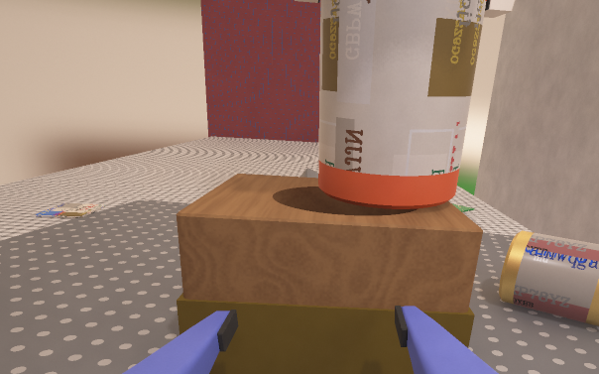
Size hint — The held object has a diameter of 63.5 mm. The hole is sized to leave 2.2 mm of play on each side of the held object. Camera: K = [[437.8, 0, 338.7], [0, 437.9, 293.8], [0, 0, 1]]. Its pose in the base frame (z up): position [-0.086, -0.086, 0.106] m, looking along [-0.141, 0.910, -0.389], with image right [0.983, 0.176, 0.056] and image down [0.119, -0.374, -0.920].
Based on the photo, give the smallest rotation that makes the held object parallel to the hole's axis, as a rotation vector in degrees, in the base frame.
[-5, 0, 0]

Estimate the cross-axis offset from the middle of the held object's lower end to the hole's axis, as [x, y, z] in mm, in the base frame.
[-17.2, -7.9, 0.0]

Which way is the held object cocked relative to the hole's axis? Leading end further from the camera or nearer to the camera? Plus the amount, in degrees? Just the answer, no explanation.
further, 4°

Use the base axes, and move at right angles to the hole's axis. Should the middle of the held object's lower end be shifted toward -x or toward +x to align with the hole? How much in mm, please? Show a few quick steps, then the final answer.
Move to the right ≈ -18.0 mm, along [0.99, 0.11, 0.00]
Move further from the camera ≈ -6.1 mm, along [-0.11, 0.99, 0.00]
x: -18.0 × 0.99 + -6.1 × -0.11 = -17.1 mm
So: -x, 17.1 mm

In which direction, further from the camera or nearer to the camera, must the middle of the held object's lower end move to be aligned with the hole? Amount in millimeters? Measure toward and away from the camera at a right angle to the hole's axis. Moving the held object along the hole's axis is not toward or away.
Unclear from this view: somewhere between 8.0 mm nearer and 2.0 mm further. I'd look again from closer, or from another side.
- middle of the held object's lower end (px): [386, 190]
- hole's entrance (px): [346, 198]
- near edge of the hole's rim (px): [341, 214]
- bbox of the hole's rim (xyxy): [272, 186, 420, 215]
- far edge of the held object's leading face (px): [384, 177]
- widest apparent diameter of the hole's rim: 148 px
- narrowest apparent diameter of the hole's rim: 28 px
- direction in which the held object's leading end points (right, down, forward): [-0.04, 0.89, 0.46]
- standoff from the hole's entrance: 3.8 mm
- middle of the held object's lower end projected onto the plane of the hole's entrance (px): [385, 199]
